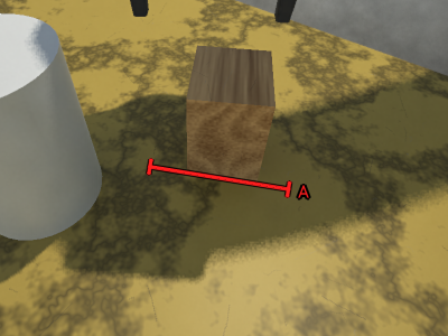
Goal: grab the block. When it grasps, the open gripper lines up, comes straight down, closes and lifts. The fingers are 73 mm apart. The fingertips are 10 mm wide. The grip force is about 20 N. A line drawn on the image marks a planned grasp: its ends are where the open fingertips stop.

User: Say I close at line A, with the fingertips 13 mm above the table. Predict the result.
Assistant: The fingers miss it, and close on air.
